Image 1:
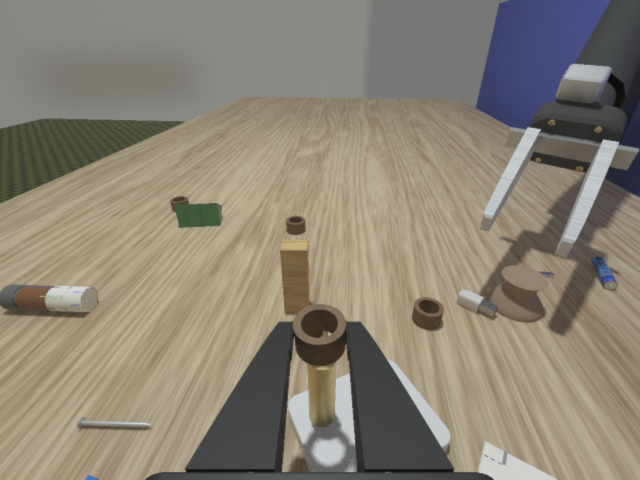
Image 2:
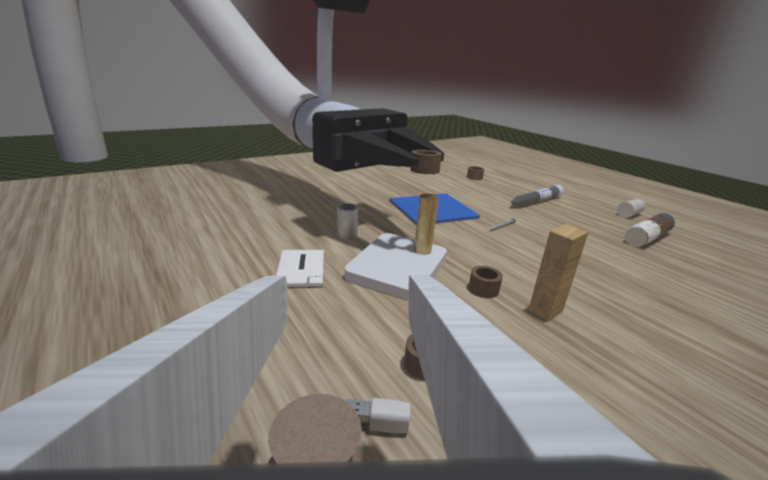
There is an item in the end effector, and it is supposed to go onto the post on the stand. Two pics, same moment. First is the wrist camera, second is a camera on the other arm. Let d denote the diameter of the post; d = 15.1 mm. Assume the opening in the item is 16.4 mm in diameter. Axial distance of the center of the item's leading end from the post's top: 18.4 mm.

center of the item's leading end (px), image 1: (320, 344)
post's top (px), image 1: (322, 357)
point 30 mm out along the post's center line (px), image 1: (322, 313)
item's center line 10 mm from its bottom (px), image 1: (319, 330)
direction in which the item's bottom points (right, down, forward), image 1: [0.04, 0.83, 0.56]
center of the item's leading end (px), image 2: (424, 171)
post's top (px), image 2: (429, 196)
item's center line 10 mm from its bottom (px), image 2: (426, 158)
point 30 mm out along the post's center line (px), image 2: (433, 159)
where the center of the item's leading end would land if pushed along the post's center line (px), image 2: (422, 193)
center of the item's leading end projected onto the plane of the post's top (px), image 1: (320, 371)

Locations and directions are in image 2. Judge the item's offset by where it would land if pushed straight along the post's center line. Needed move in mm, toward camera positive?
6.0 mm

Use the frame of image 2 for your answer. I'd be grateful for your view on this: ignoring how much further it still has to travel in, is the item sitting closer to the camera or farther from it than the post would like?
farther

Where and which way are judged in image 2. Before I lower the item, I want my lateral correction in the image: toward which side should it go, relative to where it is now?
The right.

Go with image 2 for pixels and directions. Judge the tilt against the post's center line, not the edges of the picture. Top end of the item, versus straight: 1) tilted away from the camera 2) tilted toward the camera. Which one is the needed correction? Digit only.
2

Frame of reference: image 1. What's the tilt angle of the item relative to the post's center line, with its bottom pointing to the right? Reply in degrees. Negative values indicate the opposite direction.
2.1
